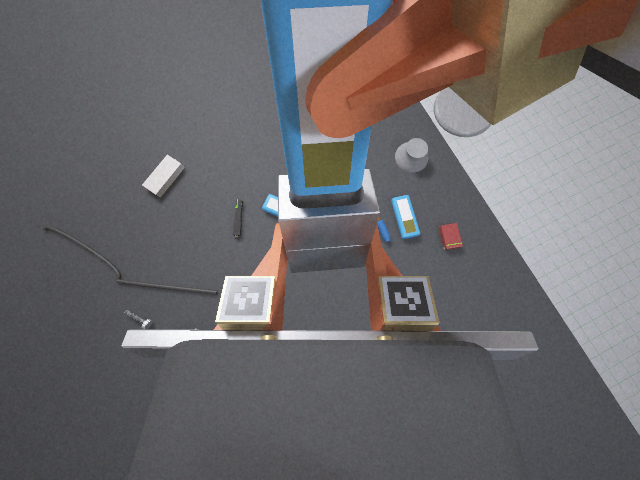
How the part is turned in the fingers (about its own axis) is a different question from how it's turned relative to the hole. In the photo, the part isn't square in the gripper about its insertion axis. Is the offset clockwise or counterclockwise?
Clockwise
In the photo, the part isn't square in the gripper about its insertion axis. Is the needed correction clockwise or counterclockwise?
Counterclockwise
